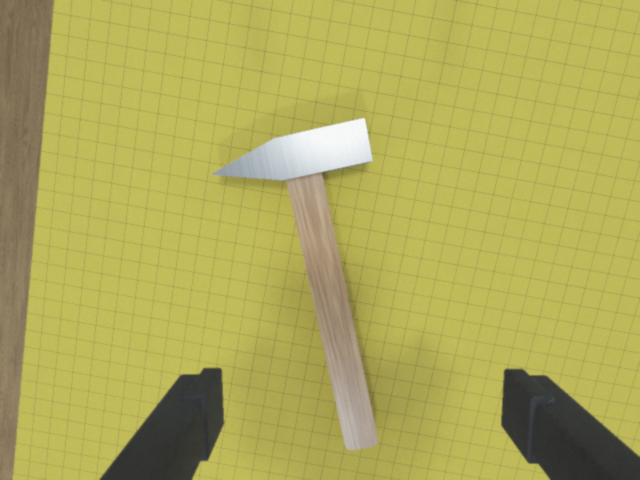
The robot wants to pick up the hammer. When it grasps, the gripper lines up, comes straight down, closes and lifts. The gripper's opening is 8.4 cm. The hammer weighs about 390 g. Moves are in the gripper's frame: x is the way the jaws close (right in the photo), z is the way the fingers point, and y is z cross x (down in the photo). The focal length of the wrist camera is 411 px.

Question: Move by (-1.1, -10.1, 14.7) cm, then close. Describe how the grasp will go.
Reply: It slips out as the fingers close.
